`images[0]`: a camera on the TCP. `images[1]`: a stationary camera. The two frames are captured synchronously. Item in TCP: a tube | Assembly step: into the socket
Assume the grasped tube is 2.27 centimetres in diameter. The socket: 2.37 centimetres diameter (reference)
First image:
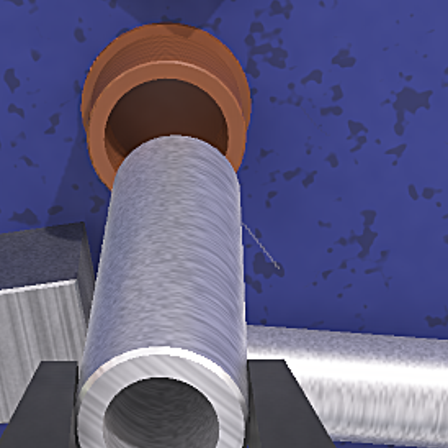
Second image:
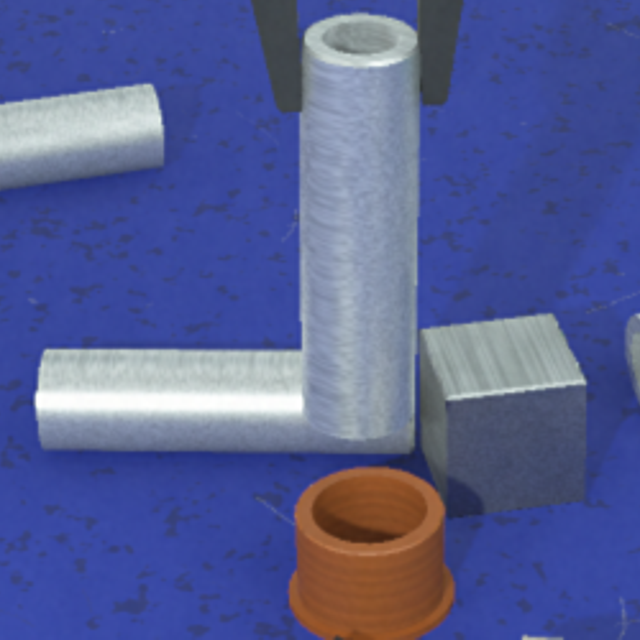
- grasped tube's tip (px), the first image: (176, 196)
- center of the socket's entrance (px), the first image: (166, 138)
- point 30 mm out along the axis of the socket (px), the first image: (166, 193)
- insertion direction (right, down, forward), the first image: [0.02, -0.37, 0.93]
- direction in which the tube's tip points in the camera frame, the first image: [0.05, -0.38, 0.92]
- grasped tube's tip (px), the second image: (358, 408)
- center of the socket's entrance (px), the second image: (369, 508)
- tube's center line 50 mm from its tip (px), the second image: (359, 190)
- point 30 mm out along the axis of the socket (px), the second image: (365, 385)
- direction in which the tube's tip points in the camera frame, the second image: [-0.01, 0.91, 0.42]
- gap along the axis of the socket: 22.4 mm
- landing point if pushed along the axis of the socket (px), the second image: (360, 499)
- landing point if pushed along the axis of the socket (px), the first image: (174, 155)
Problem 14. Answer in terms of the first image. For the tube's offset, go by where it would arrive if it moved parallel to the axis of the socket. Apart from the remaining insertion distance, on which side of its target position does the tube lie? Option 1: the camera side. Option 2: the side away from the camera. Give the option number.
2
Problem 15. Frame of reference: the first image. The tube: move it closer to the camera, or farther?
Closer
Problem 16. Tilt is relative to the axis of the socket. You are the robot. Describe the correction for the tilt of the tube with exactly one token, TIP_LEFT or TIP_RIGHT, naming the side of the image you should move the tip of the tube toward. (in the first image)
TIP_LEFT
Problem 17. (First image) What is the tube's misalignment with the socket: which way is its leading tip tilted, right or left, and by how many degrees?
Right, 2 degrees
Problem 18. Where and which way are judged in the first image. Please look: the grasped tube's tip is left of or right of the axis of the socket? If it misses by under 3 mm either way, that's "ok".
ok
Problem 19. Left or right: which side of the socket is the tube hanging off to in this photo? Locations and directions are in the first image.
right
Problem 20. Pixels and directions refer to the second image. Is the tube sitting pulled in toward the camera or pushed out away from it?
Pushed out away from the camera, 3.3 mm.
